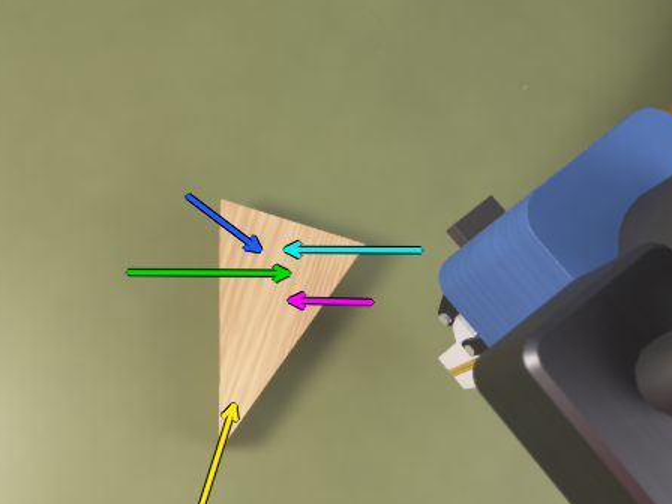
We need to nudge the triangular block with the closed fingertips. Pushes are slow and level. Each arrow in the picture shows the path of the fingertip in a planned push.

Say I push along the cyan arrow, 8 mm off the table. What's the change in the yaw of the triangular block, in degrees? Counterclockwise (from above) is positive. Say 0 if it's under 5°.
26
